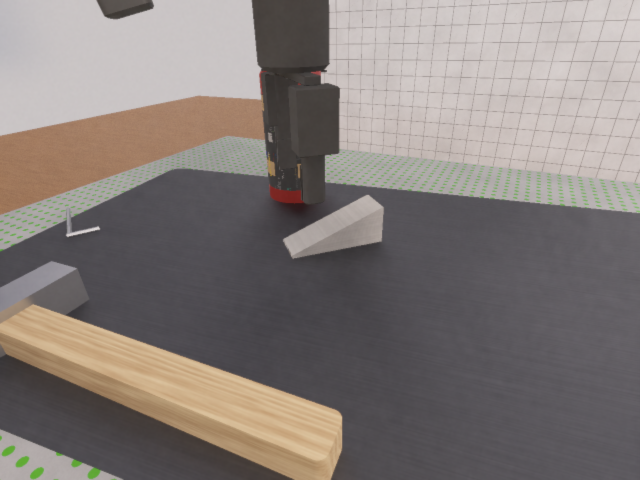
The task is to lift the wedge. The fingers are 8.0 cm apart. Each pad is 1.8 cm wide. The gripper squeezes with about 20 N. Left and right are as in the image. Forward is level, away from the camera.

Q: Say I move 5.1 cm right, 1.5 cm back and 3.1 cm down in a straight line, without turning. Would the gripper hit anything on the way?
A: No
